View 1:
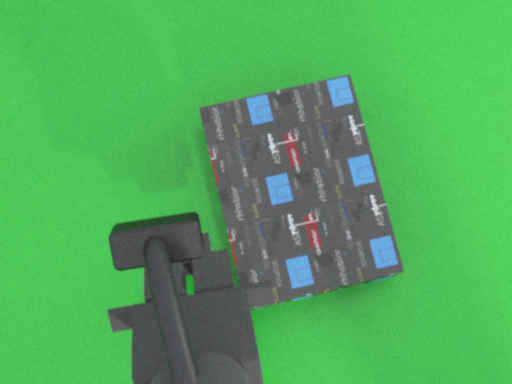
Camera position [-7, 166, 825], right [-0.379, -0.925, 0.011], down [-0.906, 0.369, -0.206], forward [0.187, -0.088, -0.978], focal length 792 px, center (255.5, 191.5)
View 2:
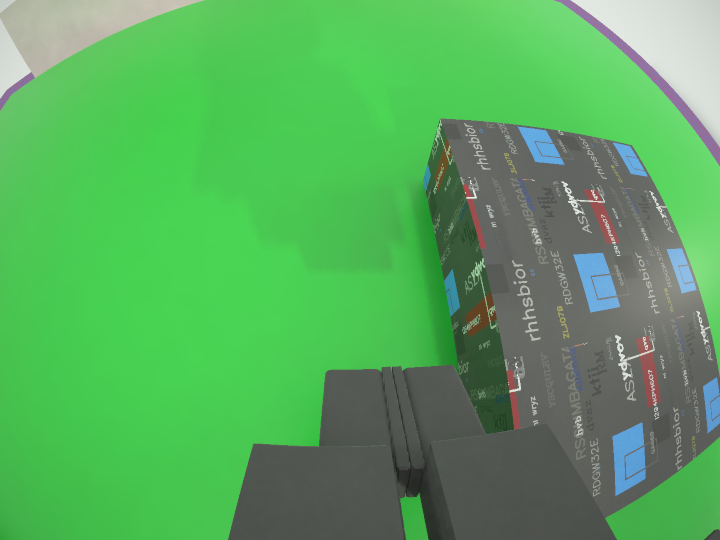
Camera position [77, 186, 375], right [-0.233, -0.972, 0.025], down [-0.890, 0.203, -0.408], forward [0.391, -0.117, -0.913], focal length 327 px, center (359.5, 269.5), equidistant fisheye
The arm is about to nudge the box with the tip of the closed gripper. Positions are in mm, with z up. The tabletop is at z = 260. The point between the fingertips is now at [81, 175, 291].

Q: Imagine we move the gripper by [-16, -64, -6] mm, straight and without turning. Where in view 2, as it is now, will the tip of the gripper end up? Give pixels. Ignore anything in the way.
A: [582, 368]

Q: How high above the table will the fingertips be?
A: 25 mm

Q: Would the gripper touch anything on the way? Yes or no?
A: Yes
